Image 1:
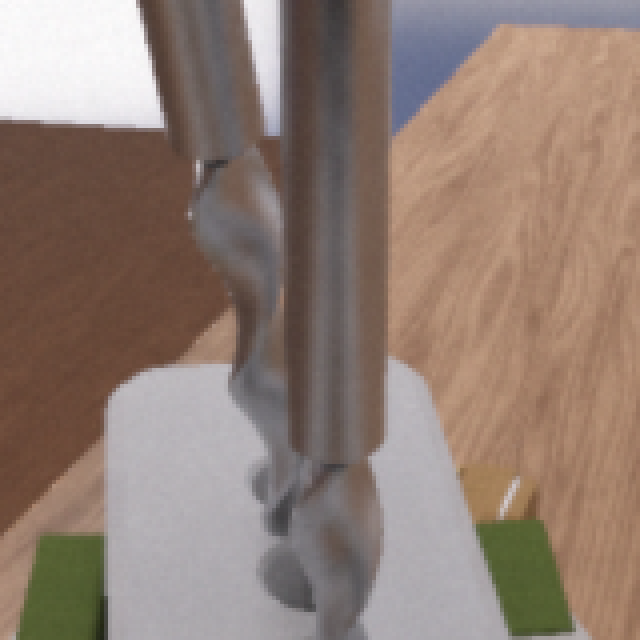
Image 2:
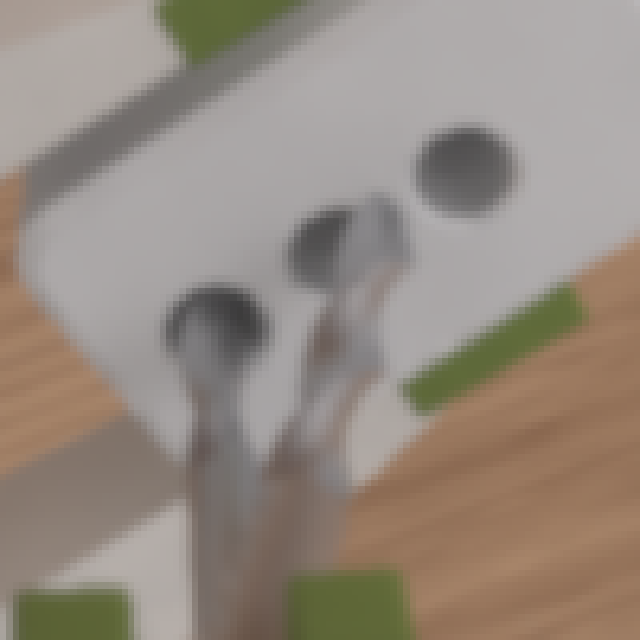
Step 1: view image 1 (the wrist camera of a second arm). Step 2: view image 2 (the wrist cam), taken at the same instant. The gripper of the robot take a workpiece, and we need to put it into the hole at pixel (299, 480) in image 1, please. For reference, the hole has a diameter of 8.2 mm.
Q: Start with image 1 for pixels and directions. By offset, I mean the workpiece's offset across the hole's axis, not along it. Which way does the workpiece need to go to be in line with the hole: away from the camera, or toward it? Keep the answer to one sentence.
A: It needs to go away from the camera.
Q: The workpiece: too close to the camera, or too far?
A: Too close
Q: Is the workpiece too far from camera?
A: No
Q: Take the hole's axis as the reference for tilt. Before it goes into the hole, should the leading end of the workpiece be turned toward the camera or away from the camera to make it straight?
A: toward
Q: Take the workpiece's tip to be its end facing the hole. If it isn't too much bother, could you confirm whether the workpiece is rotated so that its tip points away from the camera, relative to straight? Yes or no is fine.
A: Yes
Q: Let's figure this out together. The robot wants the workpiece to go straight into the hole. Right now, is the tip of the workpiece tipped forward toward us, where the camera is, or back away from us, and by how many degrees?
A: Back away from us, 12 degrees.
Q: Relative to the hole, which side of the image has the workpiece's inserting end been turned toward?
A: Right
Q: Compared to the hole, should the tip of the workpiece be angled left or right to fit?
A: Left.
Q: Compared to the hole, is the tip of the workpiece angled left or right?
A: Right.
